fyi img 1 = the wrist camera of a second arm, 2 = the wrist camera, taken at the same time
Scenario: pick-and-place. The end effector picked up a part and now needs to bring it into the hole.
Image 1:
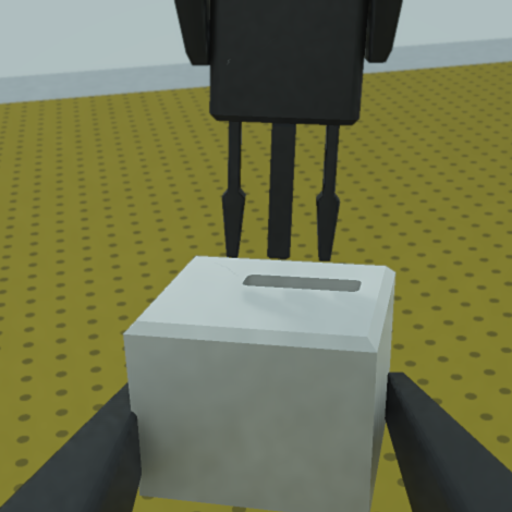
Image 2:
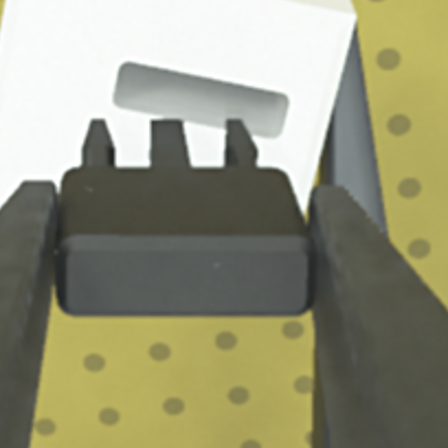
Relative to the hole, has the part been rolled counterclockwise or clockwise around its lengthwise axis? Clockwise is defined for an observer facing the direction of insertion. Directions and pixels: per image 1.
Counterclockwise

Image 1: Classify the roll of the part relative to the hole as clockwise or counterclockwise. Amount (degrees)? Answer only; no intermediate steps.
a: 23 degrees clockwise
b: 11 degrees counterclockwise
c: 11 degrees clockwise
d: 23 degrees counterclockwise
b

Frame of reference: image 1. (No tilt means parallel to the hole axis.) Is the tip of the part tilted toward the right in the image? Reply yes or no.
no

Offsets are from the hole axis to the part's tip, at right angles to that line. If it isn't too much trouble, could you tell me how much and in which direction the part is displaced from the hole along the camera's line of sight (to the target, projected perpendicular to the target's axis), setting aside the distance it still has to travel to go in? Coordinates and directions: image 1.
2.6 mm toward the camera

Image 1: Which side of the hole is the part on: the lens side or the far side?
the lens side

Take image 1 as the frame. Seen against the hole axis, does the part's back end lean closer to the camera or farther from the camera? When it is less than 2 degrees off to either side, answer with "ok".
Farther

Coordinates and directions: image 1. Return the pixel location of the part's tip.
(278, 256)

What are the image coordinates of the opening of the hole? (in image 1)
(301, 282)

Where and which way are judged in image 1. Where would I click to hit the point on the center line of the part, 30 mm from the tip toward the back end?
(286, 60)

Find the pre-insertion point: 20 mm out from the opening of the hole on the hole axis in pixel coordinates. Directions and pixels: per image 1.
(302, 163)

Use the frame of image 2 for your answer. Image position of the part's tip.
(165, 137)

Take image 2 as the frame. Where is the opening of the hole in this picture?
(201, 100)

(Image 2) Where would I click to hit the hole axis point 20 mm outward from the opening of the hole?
(203, 162)

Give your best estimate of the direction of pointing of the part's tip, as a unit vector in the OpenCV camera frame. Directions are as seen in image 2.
[-0.04, -0.32, 0.95]

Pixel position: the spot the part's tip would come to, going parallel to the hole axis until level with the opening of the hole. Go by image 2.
(166, 121)

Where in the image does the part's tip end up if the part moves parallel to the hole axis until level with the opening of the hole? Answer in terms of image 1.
(278, 288)
